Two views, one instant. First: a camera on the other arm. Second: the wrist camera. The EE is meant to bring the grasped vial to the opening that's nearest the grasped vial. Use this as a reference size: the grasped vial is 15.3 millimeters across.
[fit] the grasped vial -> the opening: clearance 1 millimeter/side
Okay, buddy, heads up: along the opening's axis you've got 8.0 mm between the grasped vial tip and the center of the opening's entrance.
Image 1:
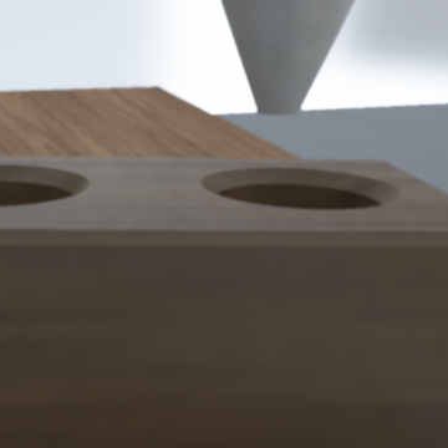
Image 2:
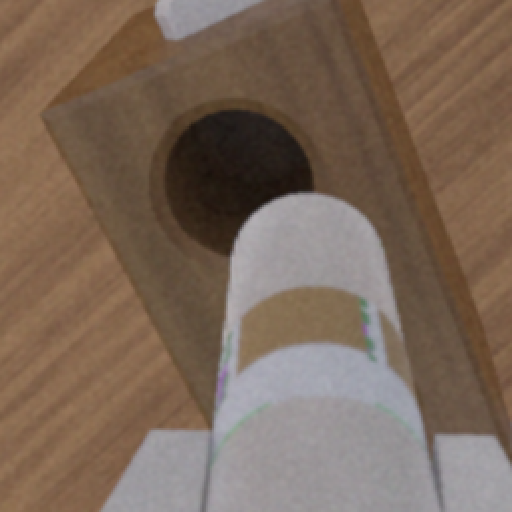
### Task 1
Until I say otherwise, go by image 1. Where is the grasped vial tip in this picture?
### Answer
[278, 112]
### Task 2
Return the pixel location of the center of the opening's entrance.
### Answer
[298, 186]
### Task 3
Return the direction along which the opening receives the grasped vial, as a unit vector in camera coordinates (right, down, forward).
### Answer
[-0.02, 0.90, 0.43]
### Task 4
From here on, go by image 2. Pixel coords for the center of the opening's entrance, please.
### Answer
[239, 190]
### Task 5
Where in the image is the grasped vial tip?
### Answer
[306, 225]
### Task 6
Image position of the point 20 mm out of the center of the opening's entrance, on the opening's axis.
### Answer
[225, 246]
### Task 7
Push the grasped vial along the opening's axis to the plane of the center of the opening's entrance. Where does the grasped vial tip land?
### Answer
[307, 204]
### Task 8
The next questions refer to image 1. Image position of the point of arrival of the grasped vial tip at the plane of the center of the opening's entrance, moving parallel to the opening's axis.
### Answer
[269, 200]
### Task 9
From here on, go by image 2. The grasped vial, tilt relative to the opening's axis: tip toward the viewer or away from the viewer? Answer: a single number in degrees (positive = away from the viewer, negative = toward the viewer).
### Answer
0
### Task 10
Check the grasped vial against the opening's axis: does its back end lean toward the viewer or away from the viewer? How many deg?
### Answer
0°
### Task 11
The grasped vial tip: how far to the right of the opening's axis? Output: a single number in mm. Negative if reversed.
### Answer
7.9
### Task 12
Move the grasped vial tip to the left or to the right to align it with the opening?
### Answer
Left
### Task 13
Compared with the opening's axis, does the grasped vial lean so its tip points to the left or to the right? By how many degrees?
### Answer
Left, 2°
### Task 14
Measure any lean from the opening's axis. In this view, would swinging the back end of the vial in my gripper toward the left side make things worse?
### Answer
No
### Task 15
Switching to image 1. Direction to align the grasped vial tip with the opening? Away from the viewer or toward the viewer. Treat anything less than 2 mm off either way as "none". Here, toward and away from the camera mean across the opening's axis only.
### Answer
Away
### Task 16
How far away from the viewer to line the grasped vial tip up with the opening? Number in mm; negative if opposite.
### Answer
7.5
